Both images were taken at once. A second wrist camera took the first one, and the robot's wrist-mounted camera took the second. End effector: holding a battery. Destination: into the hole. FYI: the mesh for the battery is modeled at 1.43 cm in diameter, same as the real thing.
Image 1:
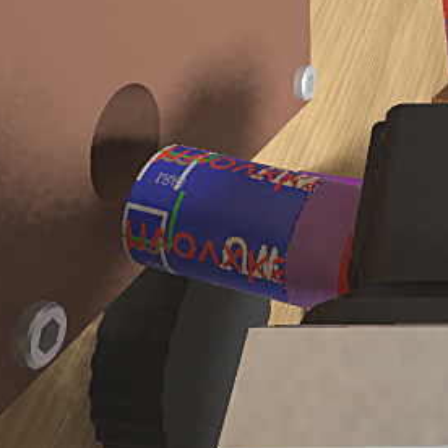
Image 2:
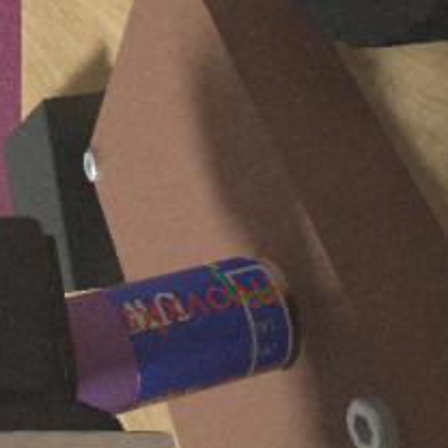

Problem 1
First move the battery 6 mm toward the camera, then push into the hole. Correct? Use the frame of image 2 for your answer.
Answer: Not yet. That move goes the wrong way. Swing the battery's back end 5° up in the image and 6° away from the camera, pivoting on its tip. Move the battery 6 mm away from the camera. Then slide it straight in.

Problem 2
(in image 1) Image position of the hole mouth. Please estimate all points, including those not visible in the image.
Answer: [127, 144]

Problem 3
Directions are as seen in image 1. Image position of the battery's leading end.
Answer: [159, 203]

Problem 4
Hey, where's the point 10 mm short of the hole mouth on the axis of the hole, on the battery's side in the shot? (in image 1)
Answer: [205, 153]

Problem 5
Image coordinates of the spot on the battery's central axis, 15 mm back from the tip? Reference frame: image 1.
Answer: [272, 231]

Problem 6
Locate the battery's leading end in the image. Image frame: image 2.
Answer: [257, 312]

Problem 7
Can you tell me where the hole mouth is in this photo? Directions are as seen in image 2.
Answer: [270, 312]

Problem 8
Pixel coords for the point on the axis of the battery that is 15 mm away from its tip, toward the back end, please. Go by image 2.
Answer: [150, 339]

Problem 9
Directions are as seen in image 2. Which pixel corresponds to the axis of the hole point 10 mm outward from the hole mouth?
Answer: [199, 323]

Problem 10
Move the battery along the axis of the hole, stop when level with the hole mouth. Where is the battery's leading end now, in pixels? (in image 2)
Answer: [293, 306]

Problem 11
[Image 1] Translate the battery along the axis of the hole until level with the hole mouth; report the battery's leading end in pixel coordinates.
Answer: [121, 198]
